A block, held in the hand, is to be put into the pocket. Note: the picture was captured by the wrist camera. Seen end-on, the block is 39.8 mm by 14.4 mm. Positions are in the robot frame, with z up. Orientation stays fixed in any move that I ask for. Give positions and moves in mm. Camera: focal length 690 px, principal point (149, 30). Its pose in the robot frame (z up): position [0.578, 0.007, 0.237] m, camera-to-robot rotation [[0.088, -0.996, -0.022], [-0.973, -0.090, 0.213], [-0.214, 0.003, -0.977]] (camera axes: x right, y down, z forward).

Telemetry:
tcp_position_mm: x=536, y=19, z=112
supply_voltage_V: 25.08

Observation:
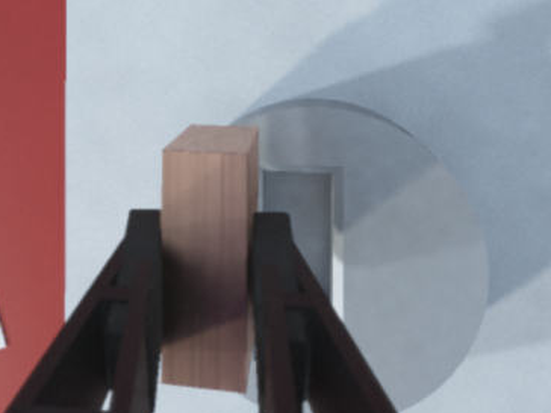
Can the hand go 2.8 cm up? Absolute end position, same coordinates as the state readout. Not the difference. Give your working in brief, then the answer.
Now at x=536, y=19, z=112
Move by x=0, y=0, z=28
x: 536 + 0 = 536
y: 19 + 0 = 19
z: 112 + 28 = 140
Answer: x=536, y=19, z=140
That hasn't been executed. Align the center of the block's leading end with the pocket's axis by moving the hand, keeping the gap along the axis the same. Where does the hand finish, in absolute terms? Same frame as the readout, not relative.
x=525, y=3, z=112
